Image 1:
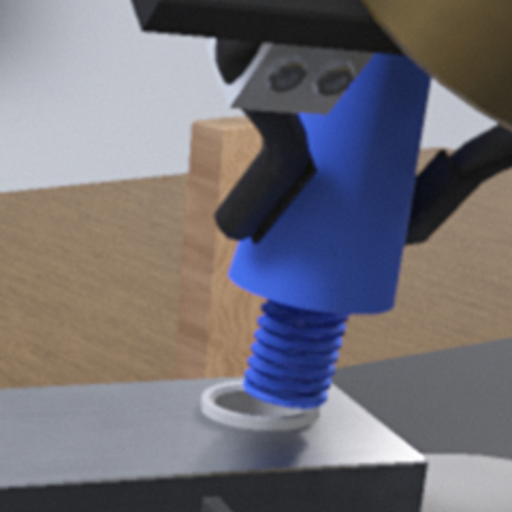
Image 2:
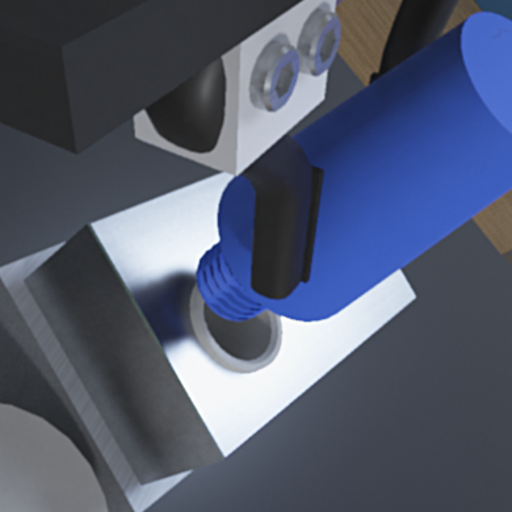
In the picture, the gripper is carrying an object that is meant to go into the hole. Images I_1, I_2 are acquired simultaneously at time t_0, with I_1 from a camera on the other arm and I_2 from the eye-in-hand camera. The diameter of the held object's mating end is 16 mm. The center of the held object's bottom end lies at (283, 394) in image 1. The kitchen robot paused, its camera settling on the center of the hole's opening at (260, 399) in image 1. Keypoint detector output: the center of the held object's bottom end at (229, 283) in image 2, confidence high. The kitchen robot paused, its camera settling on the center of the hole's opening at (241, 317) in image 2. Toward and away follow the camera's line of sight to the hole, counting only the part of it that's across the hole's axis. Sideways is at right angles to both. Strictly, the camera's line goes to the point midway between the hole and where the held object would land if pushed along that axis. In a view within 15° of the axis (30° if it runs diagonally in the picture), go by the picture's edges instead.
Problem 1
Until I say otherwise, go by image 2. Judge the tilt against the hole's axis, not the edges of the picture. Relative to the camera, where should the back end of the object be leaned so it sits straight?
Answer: Away from the camera
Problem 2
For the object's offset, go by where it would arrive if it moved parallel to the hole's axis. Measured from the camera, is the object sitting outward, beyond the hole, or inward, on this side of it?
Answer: Inward
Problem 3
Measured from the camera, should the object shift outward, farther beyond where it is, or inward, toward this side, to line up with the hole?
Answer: Outward
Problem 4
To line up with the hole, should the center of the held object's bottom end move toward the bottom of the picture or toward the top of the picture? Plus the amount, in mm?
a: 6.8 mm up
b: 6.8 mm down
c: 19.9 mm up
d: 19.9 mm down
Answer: b
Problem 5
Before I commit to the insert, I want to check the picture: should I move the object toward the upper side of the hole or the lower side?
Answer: Move it toward the lower side in the picture.
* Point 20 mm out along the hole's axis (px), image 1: (270, 296)
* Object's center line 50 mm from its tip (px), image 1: (353, 117)
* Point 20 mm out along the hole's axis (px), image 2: (313, 279)
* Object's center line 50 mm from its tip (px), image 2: (417, 152)
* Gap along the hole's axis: 3.3 mm
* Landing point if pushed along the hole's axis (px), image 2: (219, 290)
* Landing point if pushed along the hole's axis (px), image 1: (281, 411)
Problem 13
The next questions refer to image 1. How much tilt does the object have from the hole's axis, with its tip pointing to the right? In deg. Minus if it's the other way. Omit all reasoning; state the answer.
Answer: -8
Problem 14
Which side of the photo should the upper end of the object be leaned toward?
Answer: The left.
